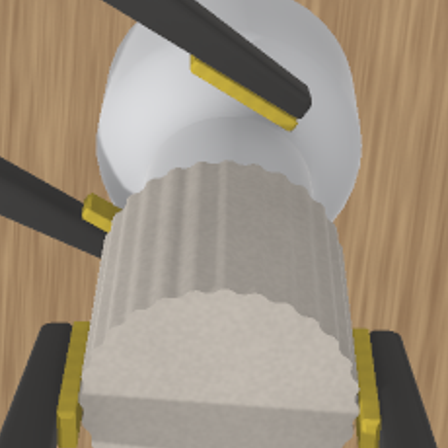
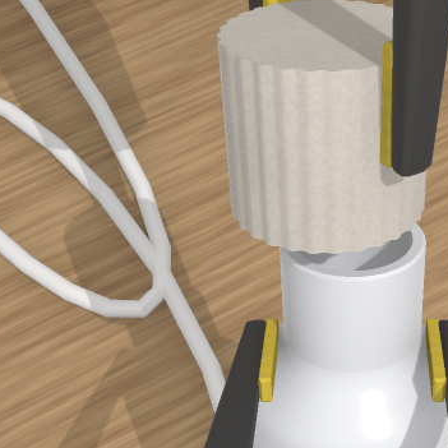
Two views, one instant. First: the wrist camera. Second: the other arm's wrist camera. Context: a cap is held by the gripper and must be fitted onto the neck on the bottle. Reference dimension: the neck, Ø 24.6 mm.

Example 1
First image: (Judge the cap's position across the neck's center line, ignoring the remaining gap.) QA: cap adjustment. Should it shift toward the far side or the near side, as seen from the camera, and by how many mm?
Far side, 5.1 mm

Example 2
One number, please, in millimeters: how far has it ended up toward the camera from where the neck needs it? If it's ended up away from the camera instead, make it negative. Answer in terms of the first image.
+5.1 mm

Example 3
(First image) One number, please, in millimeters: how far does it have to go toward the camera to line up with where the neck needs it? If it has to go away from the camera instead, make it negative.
-5.1 mm
